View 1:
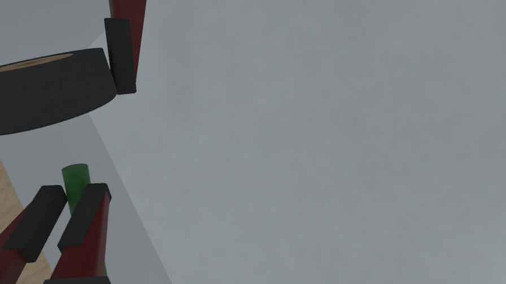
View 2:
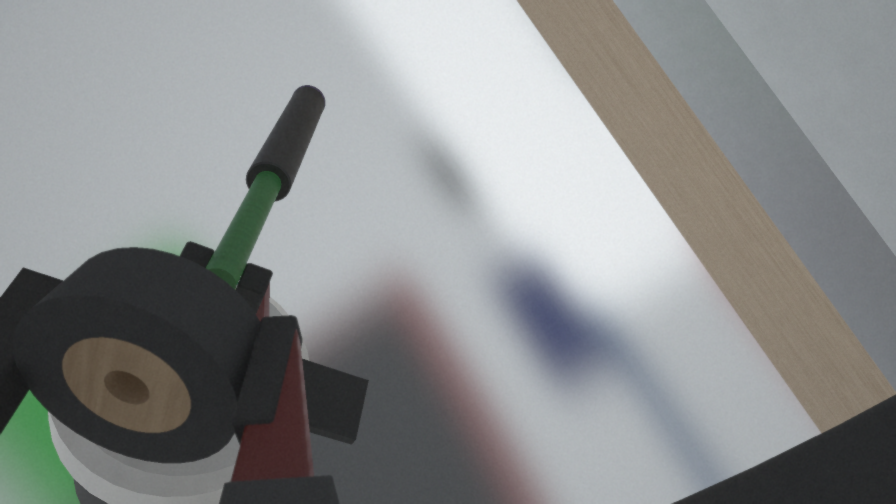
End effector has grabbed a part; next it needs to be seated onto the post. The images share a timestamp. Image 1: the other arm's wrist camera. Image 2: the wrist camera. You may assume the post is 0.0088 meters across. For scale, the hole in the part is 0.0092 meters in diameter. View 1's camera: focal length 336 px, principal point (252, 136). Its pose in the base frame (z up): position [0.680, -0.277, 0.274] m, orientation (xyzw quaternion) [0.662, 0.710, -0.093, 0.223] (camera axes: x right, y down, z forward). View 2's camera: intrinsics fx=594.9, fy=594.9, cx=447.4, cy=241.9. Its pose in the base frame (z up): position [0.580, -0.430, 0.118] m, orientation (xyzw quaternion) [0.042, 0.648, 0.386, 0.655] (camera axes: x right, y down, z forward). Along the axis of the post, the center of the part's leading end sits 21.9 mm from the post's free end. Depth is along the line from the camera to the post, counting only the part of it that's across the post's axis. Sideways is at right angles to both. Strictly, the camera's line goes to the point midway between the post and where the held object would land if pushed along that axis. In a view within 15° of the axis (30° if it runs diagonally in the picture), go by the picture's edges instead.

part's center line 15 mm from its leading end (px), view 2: (132, 380)

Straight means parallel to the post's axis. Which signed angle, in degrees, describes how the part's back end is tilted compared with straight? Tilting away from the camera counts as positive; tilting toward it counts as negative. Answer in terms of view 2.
+6.7°
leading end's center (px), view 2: (171, 331)
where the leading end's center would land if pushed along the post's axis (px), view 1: (63, 168)
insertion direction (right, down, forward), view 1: [0.02, 0.96, 0.29]

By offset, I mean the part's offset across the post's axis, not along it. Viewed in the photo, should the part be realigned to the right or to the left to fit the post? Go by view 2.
Right
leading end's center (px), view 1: (51, 110)

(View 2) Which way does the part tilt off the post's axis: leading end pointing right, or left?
right
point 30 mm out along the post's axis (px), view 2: (178, 363)
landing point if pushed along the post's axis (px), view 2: (201, 276)
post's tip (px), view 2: (218, 282)
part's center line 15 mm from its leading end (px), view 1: (33, 68)
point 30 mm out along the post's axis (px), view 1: (59, 87)
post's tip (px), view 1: (74, 167)
